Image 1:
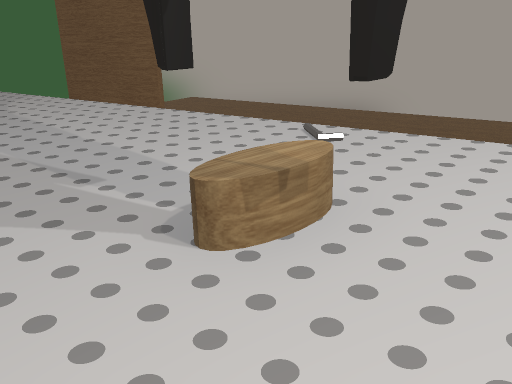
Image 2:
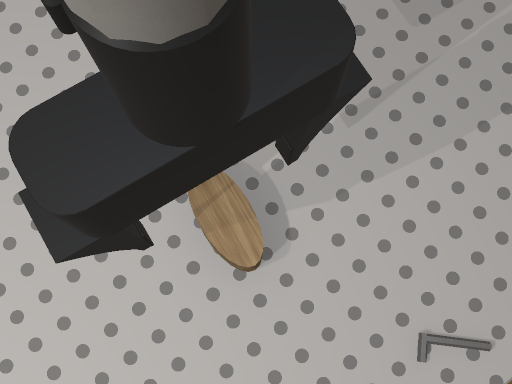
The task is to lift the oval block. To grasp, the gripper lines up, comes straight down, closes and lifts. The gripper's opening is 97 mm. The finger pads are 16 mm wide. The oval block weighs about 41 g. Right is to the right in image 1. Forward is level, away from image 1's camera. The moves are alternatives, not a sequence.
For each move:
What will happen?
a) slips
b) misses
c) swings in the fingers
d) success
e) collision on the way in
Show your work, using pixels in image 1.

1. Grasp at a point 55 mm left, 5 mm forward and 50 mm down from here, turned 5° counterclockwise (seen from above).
Open fingertips: (75, 174) and (217, 214)
Their height above the table: 15 mm
Way in: a finger hits the oval block at (212, 181).
Answer: e

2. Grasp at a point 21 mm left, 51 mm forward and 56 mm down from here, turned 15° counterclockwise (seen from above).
Open fingertips: (150, 163) and (304, 182)
Their height above the table: 9 mm
Way in: a finger hits the oval block at (301, 148).
Answer: e

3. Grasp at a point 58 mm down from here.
Open fingertips: (189, 187) and (355, 237)
Their height above the table: 7 mm
Way in: clear.
The fingers overlap it by 22 mm from their tips.
Width at the pads: 37 mm
Once gripped, the pads press on it head-on.
Weight: about 41 g
Center of mass: (268, 188), 6 mm horizontally from the middle of where it's gripped
The pads can hold that.
Answer: d

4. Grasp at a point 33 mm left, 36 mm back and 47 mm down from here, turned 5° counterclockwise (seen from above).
Open fingertips: (91, 193) and (277, 249)
Their height above the table: 18 mm
Way in: clear.
Between the pads: nothing. They close 6 mm to the side of it.
Answer: b

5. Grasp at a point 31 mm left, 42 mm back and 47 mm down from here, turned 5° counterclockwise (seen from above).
Open fingertips: (90, 198) and (284, 260)
Their height above the table: 18 mm
Way in: clear.
Between the pads: nothing. They close 10 mm to the side of it.
Answer: b
